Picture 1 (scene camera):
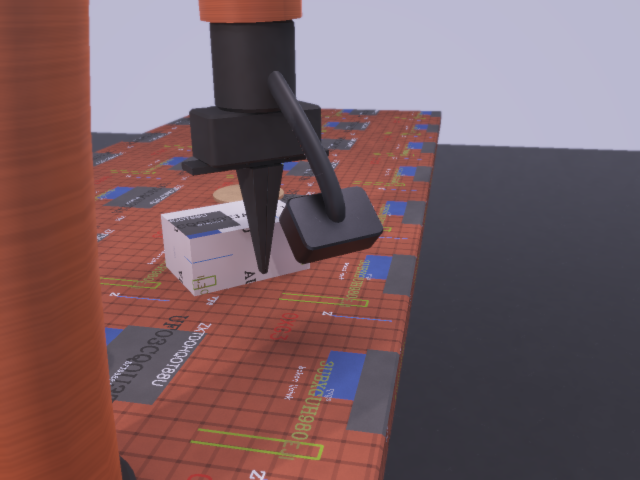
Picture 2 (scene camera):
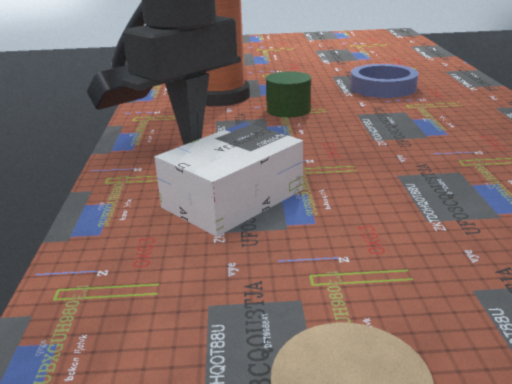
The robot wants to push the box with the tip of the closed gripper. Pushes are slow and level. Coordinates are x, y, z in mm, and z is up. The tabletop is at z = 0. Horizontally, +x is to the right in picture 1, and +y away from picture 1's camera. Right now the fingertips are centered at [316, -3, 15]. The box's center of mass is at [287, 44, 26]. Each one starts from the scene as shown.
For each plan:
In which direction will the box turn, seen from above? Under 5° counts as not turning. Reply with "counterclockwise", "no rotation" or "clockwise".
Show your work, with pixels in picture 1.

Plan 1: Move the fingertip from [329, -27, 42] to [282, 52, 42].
Center of mass: [235, 241]
Path: [275, 253] to [229, 222]
Looking along the push, its line passes 1 mm left of the center of mass.
That leaves almost no lever to turn it.
Answer: no rotation

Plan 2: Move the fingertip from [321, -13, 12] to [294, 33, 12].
Center of mass: [235, 241]
Path: [268, 280] to [242, 260]
The line of the push goes through the center of mass.
That leaves almost no lever to turn it.
Answer: no rotation
